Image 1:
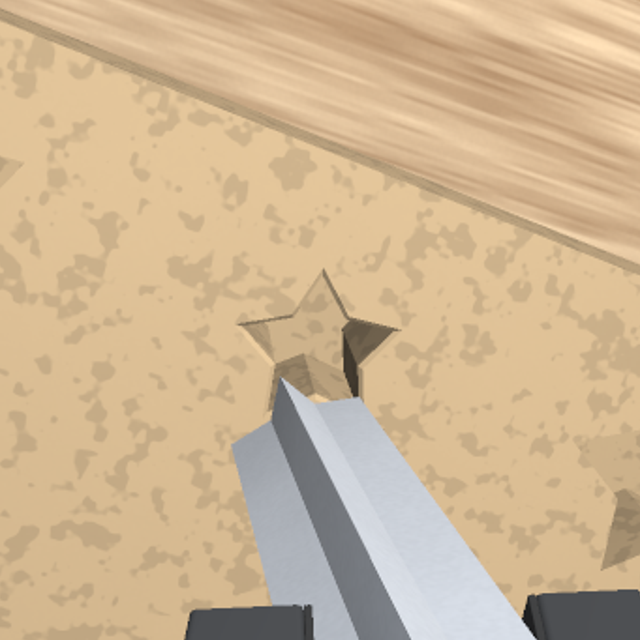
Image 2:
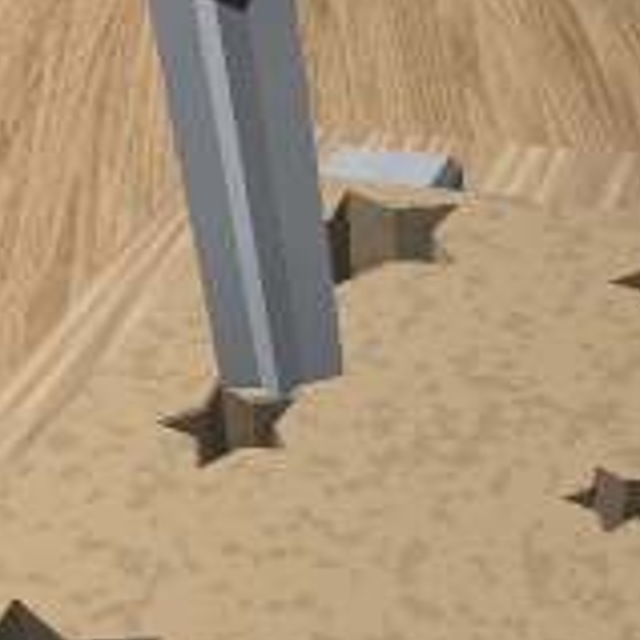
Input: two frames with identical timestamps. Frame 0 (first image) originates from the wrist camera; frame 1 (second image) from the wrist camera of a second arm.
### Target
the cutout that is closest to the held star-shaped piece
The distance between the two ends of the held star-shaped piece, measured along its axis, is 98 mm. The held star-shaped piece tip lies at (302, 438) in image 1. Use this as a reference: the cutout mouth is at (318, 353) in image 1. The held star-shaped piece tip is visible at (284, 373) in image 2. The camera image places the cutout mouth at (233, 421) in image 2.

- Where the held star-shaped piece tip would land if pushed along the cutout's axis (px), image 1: (296, 411)
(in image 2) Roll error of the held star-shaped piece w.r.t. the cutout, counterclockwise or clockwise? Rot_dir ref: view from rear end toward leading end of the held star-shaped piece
Counterclockwise
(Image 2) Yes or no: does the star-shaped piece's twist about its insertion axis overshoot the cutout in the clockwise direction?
No
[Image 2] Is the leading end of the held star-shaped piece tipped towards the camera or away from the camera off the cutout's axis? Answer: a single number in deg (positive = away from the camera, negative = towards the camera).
-3.9
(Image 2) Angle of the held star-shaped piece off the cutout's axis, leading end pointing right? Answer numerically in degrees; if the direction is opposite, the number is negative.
3.4
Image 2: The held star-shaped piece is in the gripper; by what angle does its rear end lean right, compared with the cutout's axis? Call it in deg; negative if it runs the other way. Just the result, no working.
-3.4
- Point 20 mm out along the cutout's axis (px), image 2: (221, 317)
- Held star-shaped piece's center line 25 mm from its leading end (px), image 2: (260, 226)
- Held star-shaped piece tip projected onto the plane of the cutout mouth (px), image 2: (289, 431)
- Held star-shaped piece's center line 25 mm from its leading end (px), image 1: (330, 500)
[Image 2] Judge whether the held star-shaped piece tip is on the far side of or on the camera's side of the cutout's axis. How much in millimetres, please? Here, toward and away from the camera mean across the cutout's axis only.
4.3 mm to the camera's side
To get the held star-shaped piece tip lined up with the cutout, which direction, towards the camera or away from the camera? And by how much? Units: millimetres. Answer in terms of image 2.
4.3 mm away
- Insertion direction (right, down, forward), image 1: [-0.17, -0.25, 0.95]
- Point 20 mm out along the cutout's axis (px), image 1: (331, 396)
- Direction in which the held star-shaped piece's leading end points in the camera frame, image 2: [0.15, 0.81, 0.56]
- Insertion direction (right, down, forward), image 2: [0.09, 0.78, 0.62]
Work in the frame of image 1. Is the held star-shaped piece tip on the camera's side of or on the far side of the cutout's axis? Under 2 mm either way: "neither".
Far side
